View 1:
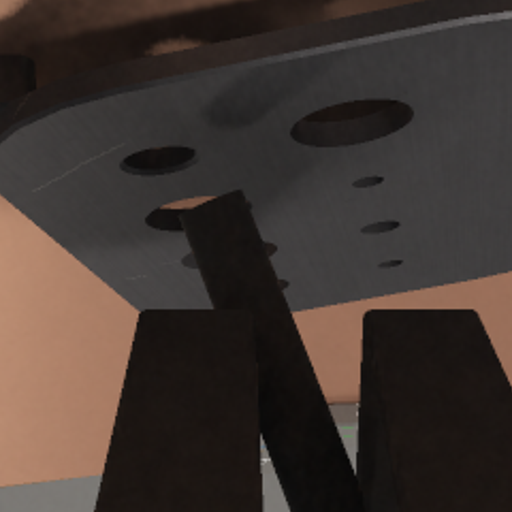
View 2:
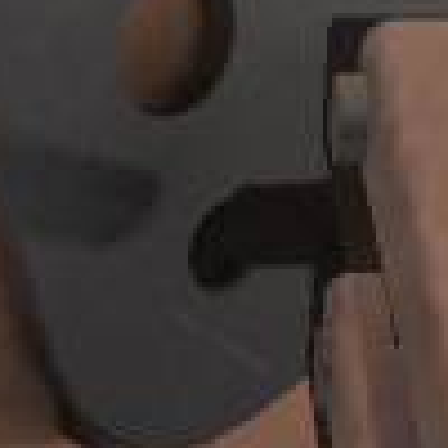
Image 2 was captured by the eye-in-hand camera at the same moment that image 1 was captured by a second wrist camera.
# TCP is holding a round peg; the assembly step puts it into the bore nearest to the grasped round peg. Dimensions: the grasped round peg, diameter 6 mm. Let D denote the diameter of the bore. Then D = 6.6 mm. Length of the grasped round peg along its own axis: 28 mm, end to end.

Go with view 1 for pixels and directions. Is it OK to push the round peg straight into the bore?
Not yet. Swing the round peg's rear end 14 degrees to the left and 13 degrees toward the viewer, pivoting on its tip. Move the round peg 4.0 mm to the left and 1.8 mm away from the viewer. Then guide it straight in.
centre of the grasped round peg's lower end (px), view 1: (210, 202)
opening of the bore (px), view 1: (160, 161)
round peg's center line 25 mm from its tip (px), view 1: (324, 497)
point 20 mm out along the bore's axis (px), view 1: (186, 395)
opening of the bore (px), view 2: (225, 246)
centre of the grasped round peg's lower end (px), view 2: (250, 225)
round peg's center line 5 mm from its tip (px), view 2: (307, 223)
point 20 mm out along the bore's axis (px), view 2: (427, 331)
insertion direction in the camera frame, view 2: [-0.63, -0.28, 0.72]
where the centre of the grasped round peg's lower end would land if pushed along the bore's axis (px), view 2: (203, 206)
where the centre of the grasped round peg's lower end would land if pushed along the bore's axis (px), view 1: (203, 148)
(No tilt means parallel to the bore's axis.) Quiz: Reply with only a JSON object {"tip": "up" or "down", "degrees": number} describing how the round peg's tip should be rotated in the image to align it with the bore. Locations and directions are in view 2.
{"tip": "up", "degrees": 19}
